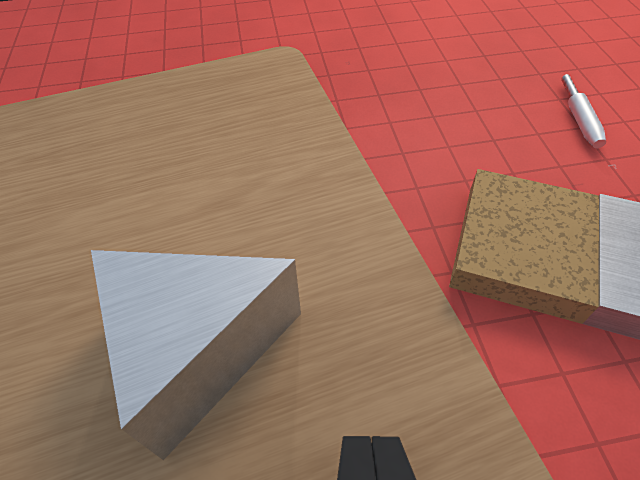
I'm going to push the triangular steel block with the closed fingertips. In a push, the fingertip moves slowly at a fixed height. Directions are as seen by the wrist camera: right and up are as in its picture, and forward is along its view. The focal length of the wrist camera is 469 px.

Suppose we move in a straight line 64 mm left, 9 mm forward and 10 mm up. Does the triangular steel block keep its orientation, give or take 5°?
No

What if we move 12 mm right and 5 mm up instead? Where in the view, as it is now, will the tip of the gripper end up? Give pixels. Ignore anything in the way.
(415, 444)

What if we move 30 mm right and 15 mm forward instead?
(471, 438)
